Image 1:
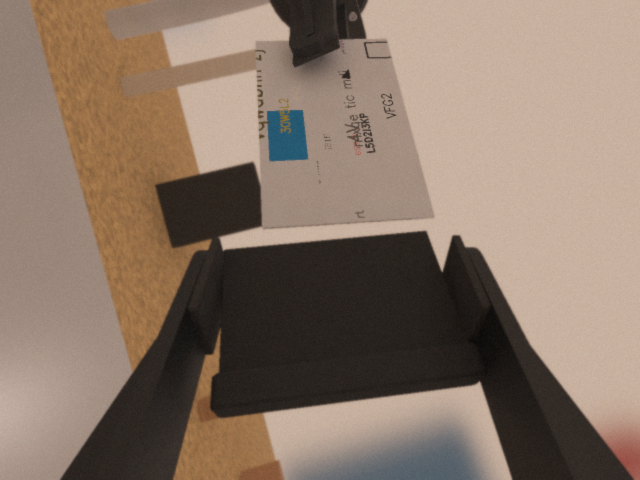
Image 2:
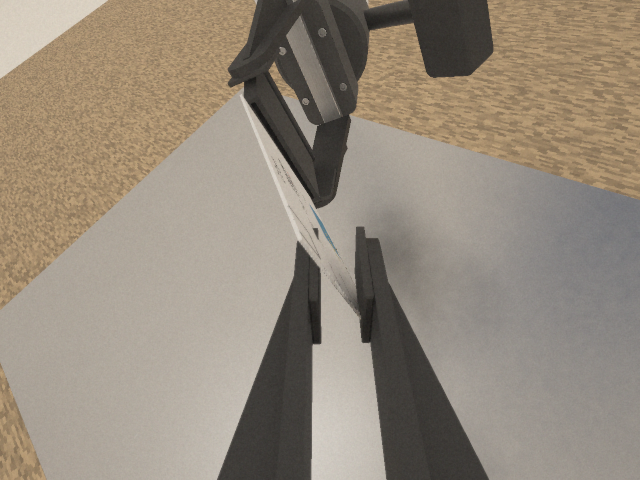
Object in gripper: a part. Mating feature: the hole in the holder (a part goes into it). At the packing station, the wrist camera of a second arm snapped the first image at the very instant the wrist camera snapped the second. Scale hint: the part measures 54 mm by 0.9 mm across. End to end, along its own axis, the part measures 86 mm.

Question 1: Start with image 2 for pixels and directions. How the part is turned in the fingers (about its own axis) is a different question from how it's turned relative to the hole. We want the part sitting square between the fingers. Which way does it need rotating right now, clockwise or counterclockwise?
It needs rotating clockwise, by 24.5°.

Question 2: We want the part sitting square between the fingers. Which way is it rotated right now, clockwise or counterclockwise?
Right now it's rotated counterclockwise, by 24.5°.

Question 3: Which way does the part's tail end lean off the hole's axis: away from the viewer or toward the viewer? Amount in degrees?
5.4° toward

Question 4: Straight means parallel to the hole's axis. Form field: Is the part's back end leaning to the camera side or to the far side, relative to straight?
The back end leans 5.4° to the camera side.

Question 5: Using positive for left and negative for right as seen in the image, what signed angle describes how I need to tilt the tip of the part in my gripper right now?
-9.7°

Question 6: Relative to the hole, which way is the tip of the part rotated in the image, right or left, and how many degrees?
Left, 9.7 degrees

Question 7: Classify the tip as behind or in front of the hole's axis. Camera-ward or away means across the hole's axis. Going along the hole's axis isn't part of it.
in front

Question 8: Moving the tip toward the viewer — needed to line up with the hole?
no

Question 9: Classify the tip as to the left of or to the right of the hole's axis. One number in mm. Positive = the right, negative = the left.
-3.1

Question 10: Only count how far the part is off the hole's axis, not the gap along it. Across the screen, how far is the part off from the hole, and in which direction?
3.1 mm to the left

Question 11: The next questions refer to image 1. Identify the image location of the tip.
[350, 223]

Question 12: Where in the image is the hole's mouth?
[327, 245]

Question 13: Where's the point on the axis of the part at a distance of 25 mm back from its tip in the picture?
[340, 158]

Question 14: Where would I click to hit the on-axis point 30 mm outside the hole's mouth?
[315, 175]

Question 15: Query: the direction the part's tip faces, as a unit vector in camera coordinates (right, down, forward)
[0.10, 0.89, -0.43]

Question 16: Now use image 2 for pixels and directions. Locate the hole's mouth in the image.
[286, 157]

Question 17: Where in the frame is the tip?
[278, 151]

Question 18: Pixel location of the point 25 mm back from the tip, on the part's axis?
[293, 181]

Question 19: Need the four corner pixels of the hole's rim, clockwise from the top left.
[251, 105], [255, 103], [314, 198], [311, 199]

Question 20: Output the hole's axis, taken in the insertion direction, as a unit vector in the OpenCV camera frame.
[-0.13, -0.71, 0.69]

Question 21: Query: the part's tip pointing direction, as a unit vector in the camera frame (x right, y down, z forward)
[-0.29, -0.62, 0.73]

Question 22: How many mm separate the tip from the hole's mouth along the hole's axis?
7.4 mm

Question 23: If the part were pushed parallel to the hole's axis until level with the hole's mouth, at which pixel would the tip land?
[277, 142]

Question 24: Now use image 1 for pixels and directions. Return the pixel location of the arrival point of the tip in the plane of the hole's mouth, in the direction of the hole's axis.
[354, 242]

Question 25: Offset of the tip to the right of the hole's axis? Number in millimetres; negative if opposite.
8.2

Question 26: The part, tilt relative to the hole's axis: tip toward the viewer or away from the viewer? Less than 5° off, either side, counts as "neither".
away

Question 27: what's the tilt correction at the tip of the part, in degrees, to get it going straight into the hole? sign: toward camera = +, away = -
+10.7°
